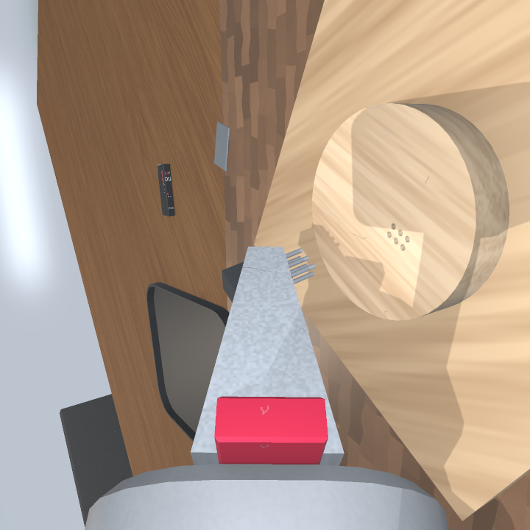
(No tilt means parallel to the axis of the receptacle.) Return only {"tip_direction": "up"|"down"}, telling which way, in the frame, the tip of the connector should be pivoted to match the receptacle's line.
{"tip_direction": "down"}
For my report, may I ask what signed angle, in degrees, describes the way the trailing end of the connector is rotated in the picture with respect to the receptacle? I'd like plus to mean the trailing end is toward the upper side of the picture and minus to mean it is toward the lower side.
-10.5°
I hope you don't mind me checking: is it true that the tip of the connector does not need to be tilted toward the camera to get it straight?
Yes
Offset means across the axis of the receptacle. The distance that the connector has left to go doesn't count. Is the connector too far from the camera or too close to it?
Too far from the camera, by 2.5 mm.
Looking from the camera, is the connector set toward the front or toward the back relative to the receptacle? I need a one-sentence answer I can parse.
It is set toward the back.
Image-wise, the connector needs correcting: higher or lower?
Higher
